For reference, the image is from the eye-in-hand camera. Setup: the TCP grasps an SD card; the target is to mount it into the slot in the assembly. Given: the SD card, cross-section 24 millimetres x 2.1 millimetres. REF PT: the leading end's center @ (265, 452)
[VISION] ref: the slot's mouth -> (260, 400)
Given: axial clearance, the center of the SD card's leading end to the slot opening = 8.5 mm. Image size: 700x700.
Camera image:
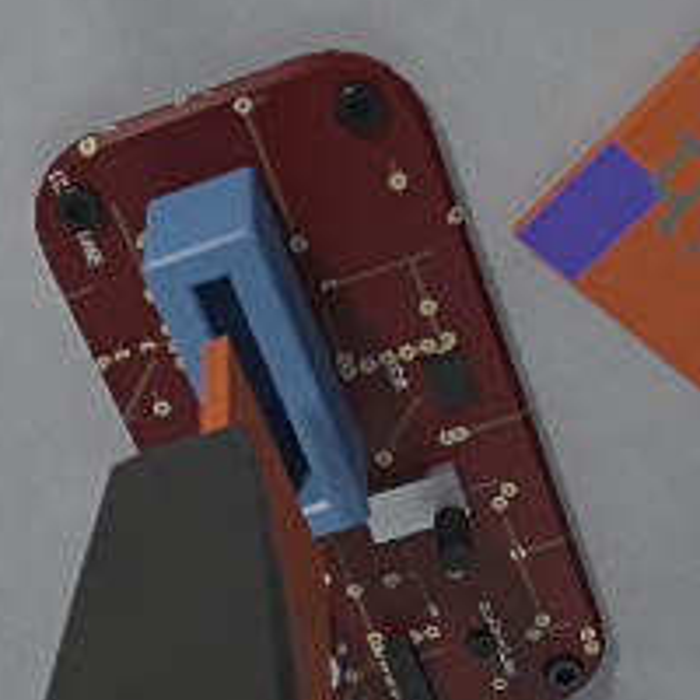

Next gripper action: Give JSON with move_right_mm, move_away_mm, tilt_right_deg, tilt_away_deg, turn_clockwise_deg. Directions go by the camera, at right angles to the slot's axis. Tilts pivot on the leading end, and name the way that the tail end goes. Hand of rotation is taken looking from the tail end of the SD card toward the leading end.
{"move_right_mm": -0.3, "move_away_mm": -0.3, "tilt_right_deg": 0, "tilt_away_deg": 0, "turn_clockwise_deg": 0}

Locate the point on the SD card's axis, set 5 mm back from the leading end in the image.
(266, 483)

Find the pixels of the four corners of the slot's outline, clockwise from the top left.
(191, 289), (228, 276), (325, 503), (290, 514)

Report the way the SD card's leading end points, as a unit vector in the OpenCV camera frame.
[0.03, -0.52, 0.85]

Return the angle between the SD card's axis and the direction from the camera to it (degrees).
32°

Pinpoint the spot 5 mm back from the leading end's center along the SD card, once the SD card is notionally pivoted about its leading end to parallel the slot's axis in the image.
(266, 484)

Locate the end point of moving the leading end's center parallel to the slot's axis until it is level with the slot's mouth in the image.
(264, 403)
